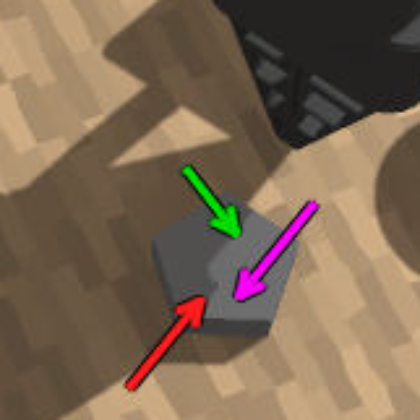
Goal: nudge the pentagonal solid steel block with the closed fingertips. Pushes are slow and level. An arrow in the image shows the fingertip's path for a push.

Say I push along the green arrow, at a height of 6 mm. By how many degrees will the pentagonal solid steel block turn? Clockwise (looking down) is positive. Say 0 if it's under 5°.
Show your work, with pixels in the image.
The push goes from [187, 170] to [235, 232].
In the image, it goes mostly down.
The center of mass is at [224, 269].
The push's line passes right of the center of mass.
Pushing down, right of the center of mass, turns it clockwise.
Answer: 19
